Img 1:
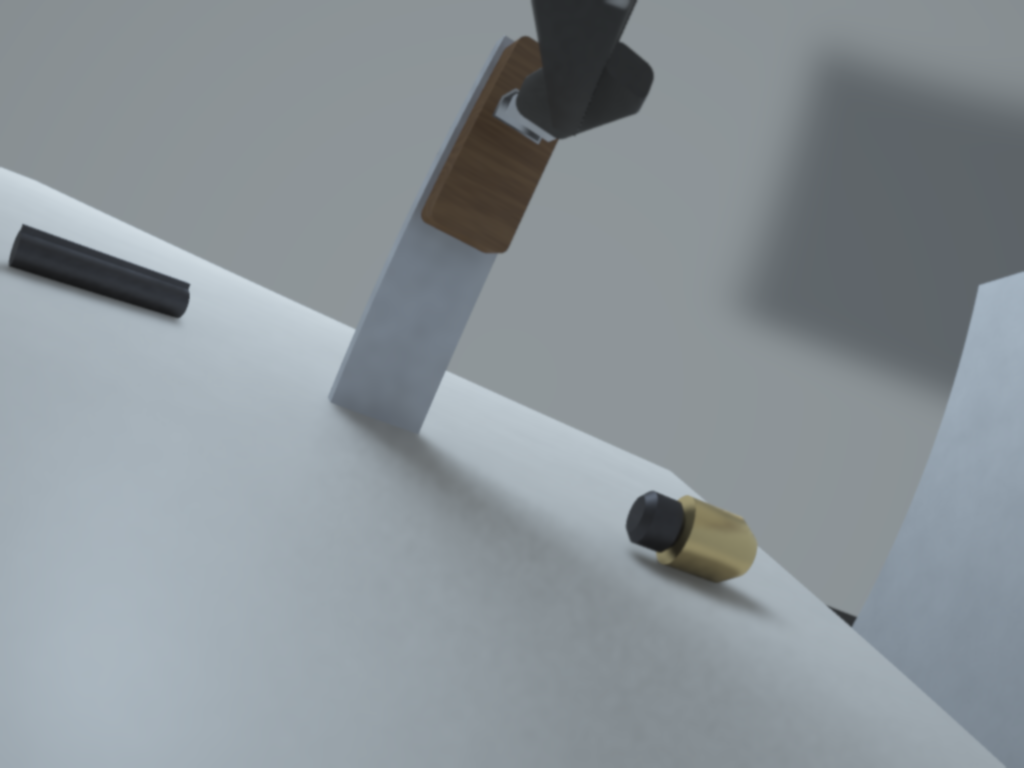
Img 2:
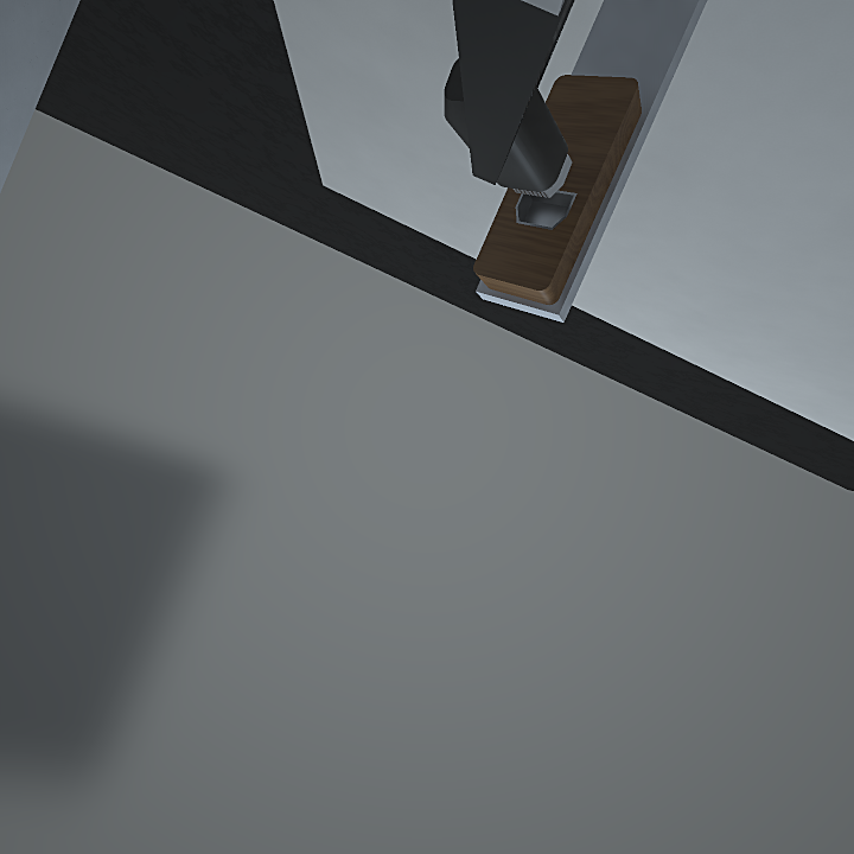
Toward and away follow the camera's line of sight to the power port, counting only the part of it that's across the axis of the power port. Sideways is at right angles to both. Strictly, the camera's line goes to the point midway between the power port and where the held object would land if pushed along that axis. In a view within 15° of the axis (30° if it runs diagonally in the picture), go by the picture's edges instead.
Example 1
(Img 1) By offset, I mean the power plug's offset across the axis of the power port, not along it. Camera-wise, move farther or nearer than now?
Farther
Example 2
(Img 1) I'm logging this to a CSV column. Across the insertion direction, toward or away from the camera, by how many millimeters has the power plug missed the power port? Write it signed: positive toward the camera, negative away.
3.6
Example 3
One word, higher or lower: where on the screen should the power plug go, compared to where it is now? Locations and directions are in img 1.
higher
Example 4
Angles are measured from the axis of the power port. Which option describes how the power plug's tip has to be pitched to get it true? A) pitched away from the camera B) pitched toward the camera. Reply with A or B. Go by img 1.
A
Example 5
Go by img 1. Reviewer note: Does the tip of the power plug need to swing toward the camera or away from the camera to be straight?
The tip needs to swing 5.3° away from the camera.
